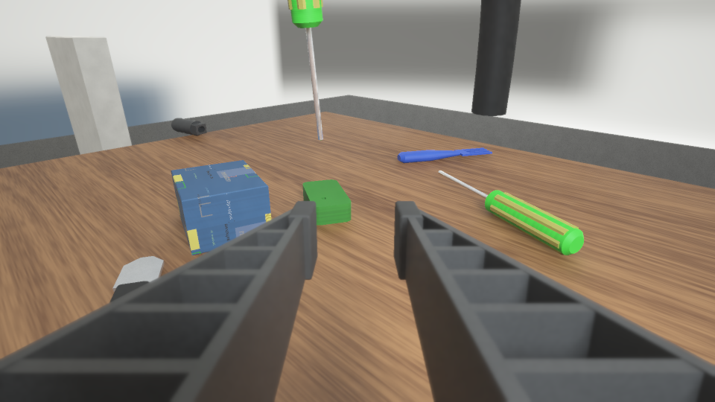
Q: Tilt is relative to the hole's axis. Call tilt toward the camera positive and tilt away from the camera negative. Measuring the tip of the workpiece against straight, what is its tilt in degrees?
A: -6°
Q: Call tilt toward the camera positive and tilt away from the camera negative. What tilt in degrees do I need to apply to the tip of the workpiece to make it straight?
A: +6°
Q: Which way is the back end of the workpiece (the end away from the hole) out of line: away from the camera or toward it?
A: Toward it
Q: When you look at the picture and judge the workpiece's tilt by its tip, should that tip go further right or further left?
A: The tip should go further left.
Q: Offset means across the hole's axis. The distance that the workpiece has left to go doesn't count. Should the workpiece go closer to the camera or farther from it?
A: Farther
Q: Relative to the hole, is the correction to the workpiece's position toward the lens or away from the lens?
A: Away from the lens
